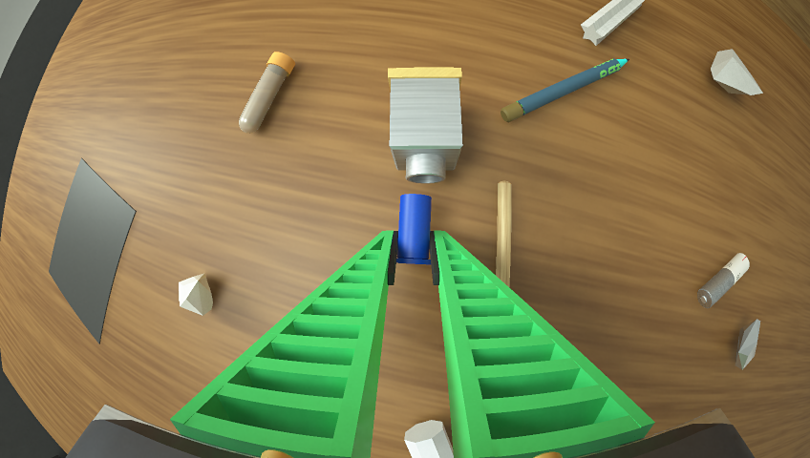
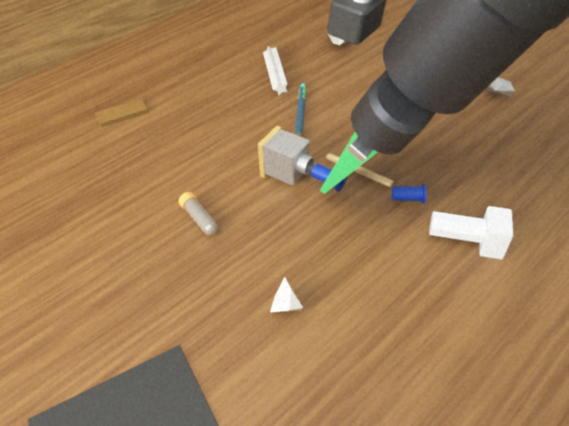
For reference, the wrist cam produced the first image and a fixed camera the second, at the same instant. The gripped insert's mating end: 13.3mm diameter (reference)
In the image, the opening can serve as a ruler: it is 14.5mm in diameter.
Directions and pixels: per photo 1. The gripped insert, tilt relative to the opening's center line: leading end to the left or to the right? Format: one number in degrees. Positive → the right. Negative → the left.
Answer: 3

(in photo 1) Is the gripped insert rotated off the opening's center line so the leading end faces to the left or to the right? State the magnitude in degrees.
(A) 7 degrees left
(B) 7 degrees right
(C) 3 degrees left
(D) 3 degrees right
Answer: D
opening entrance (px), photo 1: (425, 179)
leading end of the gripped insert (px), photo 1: (415, 196)
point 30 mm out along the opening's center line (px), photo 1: (426, 248)
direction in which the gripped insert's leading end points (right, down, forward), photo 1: [0.05, -0.99, 0.09]
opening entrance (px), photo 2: (309, 165)
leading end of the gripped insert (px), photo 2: (315, 170)
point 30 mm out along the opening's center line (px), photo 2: (338, 177)
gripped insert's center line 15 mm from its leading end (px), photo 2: (329, 176)
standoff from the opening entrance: 8 mm
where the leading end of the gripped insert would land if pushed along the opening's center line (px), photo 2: (307, 167)
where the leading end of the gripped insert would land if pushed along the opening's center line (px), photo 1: (415, 178)

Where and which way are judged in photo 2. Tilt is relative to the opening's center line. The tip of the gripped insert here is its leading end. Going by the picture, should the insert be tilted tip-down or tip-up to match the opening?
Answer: tip-down

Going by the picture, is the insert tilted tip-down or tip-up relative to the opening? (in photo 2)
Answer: tip-up
